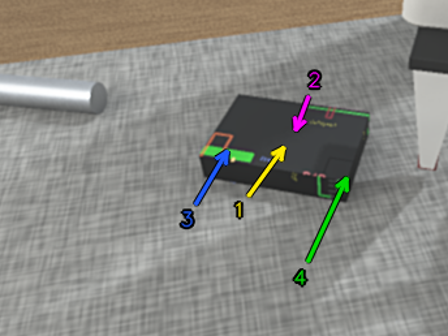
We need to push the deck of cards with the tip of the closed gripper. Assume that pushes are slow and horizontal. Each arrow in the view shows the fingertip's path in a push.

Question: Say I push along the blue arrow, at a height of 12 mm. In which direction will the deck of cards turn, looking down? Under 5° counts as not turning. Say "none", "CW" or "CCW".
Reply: CW
